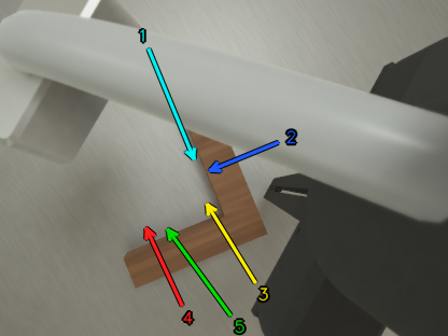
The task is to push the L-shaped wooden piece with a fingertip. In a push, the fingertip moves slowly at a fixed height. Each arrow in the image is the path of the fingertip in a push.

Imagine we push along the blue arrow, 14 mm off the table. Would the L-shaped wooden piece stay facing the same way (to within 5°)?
No.

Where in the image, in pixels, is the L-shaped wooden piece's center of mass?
(204, 199)

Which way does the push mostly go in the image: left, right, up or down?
left

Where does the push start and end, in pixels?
From (277, 142) to (210, 170)
